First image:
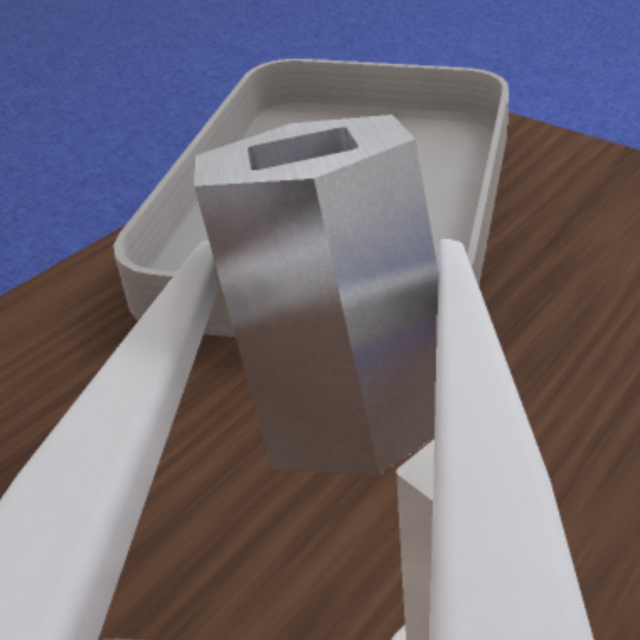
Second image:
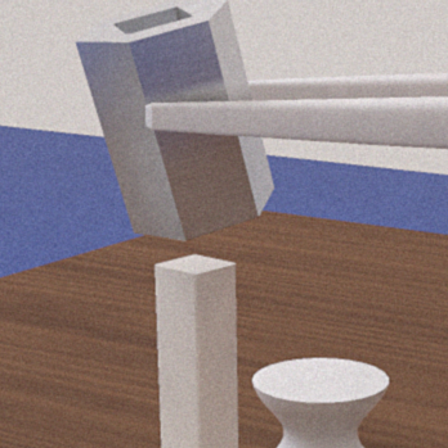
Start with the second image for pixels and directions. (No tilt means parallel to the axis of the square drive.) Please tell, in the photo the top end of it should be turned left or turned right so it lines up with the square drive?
right
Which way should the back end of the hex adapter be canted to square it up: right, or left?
It should be canted right.
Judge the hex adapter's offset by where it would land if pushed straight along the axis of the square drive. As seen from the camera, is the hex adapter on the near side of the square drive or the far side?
near
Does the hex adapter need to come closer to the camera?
No.
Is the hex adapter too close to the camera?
Yes.
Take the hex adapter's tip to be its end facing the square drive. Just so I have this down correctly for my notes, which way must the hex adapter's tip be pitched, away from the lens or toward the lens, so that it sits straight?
Toward
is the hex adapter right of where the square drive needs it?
yes
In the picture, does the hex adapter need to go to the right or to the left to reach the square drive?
It needs to go to the left.
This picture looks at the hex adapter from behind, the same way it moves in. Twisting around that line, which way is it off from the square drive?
Clockwise.
